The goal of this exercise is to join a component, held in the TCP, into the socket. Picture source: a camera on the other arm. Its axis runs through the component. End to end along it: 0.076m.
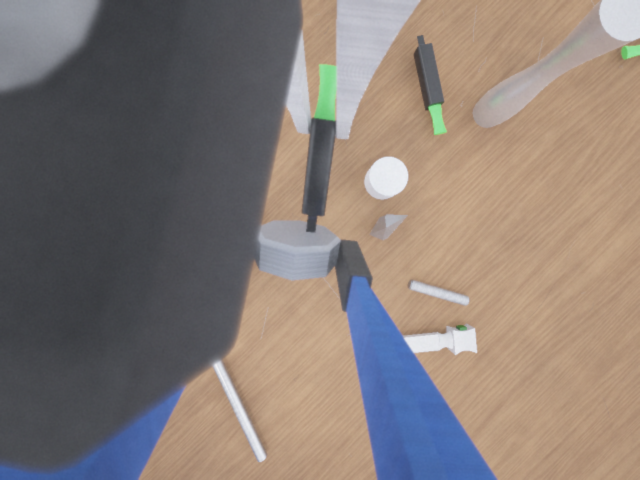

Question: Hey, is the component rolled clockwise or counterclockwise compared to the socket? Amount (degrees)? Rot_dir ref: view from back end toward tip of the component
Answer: Hard to tell from this view: probably between 18° clockwise and 31° counterclockwise. I'd look again from closer, or from another side.
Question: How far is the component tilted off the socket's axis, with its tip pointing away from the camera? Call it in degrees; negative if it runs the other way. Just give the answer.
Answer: 0
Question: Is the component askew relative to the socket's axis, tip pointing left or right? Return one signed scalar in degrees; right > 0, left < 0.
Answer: 0
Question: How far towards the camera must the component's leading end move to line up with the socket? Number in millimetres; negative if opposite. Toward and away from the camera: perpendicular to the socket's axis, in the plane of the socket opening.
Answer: 0.0
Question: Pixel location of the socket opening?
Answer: x=310, y=231
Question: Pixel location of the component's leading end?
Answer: x=310, y=231
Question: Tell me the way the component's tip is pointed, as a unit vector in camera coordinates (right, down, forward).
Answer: [-0.13, 0.93, 0.35]
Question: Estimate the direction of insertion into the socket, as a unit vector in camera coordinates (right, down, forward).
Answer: [-0.13, 0.93, 0.35]
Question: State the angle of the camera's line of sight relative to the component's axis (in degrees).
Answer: 71
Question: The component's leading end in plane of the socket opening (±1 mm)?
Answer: yes
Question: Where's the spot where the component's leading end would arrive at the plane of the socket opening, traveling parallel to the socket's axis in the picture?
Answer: x=310, y=231
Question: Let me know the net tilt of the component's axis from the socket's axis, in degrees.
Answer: 0
